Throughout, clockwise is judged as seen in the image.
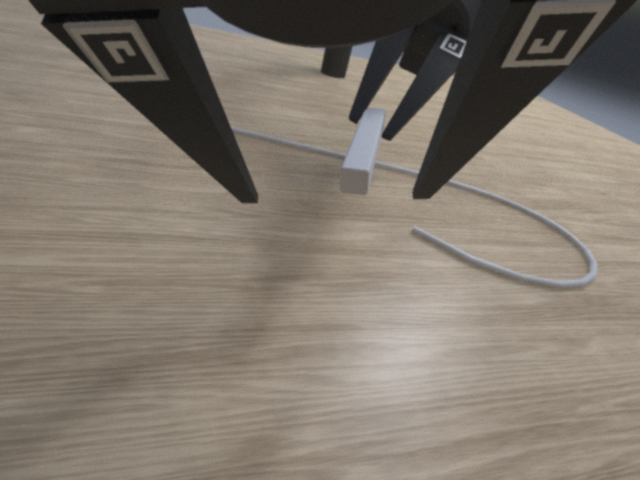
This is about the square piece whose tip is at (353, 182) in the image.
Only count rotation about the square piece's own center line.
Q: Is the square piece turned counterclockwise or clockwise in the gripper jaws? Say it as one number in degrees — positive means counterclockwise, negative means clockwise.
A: 19
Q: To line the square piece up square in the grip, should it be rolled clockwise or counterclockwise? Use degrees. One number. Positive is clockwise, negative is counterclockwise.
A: 19
